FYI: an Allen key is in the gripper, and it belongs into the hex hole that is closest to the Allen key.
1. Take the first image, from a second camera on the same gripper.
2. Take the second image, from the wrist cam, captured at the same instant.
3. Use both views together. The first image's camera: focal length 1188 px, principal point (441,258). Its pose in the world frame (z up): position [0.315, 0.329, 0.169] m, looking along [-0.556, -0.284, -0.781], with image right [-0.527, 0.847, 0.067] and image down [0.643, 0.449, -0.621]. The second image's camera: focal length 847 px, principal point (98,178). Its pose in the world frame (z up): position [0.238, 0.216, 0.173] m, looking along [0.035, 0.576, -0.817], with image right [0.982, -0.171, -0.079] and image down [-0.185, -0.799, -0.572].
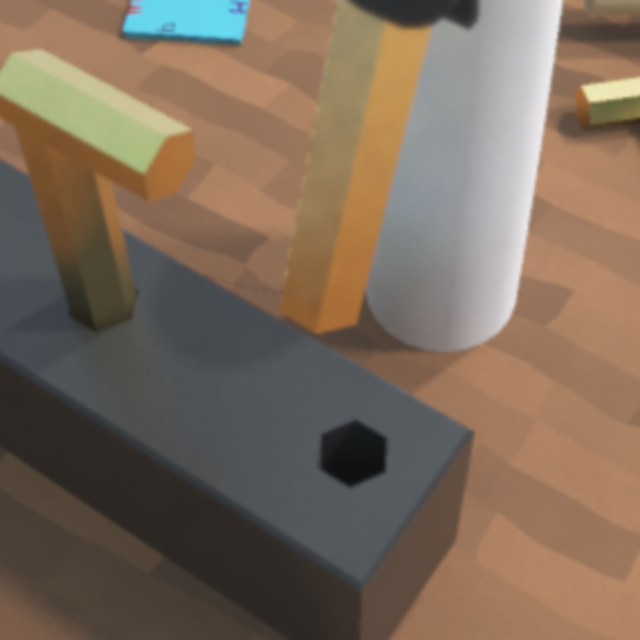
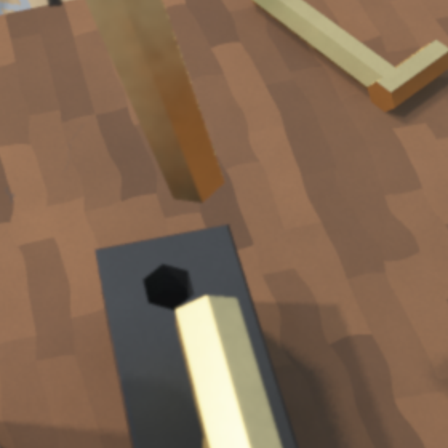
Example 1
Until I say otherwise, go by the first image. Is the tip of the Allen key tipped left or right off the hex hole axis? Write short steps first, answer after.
Tip at (318,305)
30 mm back along its center line: (372,62)
If it were straight, that would be at (314,93)
The difference has a component of 58.8 px right
At about 11.78 px/mm, that's 58.8 / 11.78 = 5.0 mm
Its upper end leans asin(5.0 / 30) = 10° that way, so its tip points left
Final answer: left
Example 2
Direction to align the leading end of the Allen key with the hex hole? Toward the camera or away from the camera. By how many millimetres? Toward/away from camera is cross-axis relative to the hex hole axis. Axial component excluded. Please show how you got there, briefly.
The first image: tip at (318,305), hex hole at (352,453)
The second image: tip at (196,180), hex hole at (168,286)
Let g be the gap along the axis, d the offset away from the first image's camera, and s the offset to the right in the first image
s ≈ -3.9 mm
In the first image it looks 14.9 mm out along the axis: 0.49 g + 0.87 d + 0.02 s = 14.9
In the second image it looks 15.6 mm out along the axis: 0.46 g - 0.64 d + 0.61 s = 15.6
Solving: g = 35.3 mm, d = -2.7 mm
Final answer: away, 2.7 mm
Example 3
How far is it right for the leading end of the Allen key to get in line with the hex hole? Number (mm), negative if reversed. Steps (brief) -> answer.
Tip at (318,305), hex hole at (352,453)
Gap along the axis ≈ 35.3 mm
Pushed straight in, it lands at (322,471)
Its miss has a component of 30.5 px left
Scale that way ≈ 7.89 px/mm
Offset = 30.5 / 7.89 = 3.9 mm
Final answer: 3.9
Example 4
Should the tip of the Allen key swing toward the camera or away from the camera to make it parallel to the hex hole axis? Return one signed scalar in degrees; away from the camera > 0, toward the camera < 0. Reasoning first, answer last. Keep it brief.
If it were straight, the Allen key would be seen about 36° from end-on
It's seen about 46° from end-on
Its upper end leans 46 - 36 = 10° away from the camera, so its tip points toward the camera
Final answer: 10
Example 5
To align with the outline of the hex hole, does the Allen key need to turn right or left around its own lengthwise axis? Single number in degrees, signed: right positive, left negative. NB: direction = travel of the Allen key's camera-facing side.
0
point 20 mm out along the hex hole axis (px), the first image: (354,366)
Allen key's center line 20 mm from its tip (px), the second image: (163,96)
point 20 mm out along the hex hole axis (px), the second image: (167,230)
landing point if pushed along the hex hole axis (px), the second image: (193,290)
